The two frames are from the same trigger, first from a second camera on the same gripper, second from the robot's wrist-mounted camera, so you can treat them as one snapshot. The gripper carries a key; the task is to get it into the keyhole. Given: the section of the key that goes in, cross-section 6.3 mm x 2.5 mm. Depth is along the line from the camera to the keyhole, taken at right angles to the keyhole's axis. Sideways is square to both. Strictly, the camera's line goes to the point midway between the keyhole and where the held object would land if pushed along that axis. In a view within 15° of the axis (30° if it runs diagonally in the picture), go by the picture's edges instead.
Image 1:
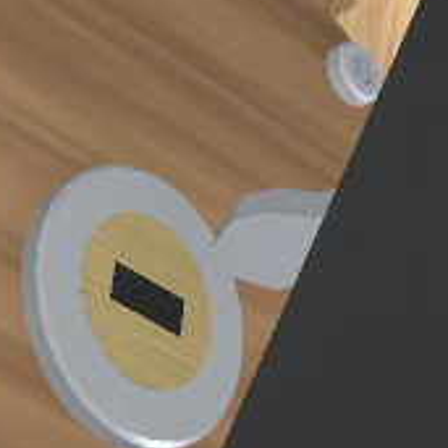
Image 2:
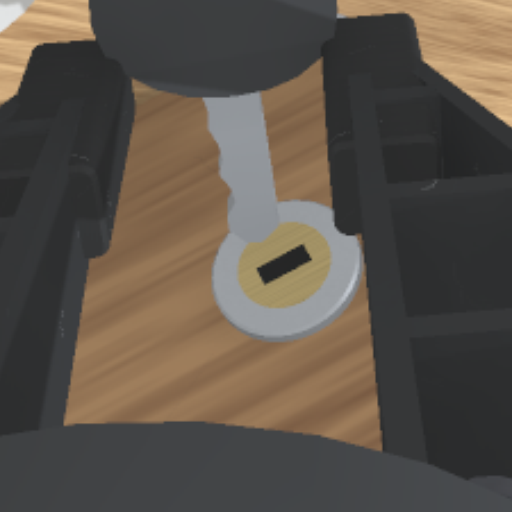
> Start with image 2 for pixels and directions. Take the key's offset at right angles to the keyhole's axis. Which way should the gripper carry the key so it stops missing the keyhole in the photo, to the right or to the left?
It should carry it to the right.
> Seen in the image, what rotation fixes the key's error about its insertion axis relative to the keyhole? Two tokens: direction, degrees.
anticlockwise 20.1
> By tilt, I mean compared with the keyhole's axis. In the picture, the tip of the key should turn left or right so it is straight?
right
